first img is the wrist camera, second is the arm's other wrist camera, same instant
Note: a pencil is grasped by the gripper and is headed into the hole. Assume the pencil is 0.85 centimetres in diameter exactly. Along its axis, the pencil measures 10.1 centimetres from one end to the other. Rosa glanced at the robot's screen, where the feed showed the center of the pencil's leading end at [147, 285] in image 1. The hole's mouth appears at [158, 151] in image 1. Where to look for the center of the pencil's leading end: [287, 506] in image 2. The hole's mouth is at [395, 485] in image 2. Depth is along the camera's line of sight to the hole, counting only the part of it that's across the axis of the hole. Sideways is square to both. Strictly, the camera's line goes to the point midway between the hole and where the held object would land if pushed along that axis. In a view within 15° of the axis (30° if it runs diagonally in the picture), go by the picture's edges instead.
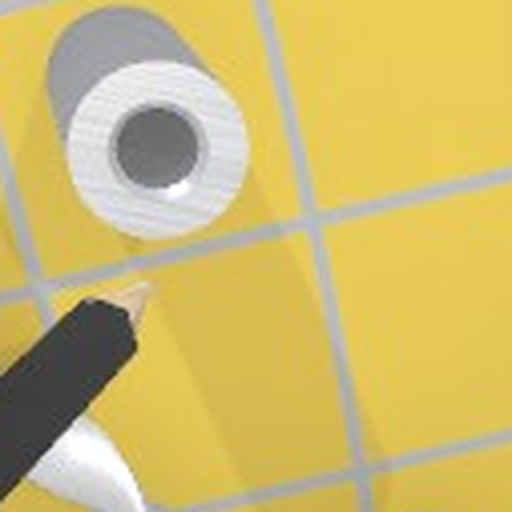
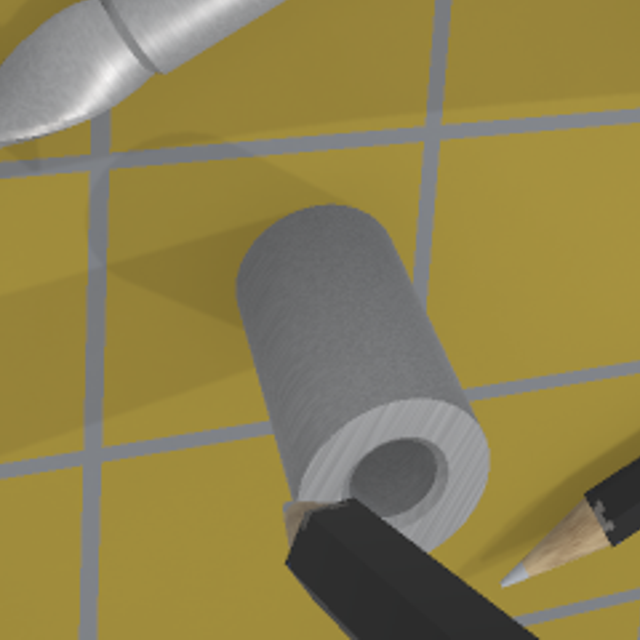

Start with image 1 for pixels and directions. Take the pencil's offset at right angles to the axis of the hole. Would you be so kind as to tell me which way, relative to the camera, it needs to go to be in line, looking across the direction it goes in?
Toward the camera
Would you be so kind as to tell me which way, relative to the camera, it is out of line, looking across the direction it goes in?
Away from the camera
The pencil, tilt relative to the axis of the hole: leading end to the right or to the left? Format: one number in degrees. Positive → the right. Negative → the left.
23
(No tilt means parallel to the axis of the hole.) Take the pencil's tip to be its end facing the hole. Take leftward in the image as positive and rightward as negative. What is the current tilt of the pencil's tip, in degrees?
-23°
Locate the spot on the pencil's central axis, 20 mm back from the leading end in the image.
[83, 351]
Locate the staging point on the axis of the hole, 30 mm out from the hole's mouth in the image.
[197, 229]
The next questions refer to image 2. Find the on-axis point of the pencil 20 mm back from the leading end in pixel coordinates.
[349, 562]
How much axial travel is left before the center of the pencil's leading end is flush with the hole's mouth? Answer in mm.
7 mm
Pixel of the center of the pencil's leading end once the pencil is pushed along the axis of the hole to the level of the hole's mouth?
[275, 463]
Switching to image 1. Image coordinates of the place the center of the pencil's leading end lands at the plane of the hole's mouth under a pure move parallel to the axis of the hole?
[140, 266]
